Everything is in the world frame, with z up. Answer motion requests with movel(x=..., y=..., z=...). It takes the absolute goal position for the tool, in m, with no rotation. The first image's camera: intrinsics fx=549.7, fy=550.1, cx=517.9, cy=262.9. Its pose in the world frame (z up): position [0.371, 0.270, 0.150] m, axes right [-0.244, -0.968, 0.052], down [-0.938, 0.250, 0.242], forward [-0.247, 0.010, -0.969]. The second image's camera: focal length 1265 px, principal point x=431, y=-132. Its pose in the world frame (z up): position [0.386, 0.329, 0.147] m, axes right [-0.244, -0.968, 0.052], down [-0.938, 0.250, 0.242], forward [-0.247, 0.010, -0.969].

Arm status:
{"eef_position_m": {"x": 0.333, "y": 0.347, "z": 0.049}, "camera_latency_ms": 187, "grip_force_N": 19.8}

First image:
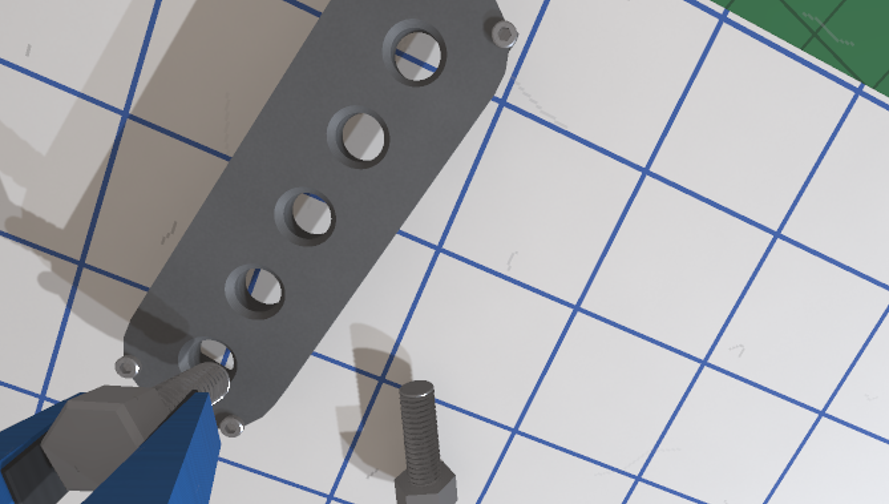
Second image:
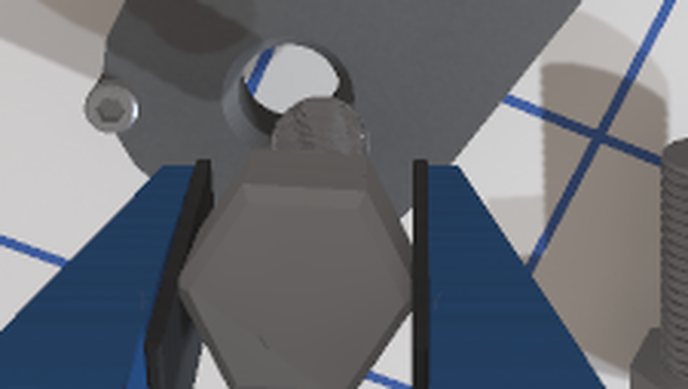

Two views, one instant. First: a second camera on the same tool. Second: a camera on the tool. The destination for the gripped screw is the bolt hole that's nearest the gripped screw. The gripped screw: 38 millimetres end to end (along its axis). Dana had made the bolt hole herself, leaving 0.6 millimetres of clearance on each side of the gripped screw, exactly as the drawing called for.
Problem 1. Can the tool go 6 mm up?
movel(x=0.333, y=0.347, z=0.055)
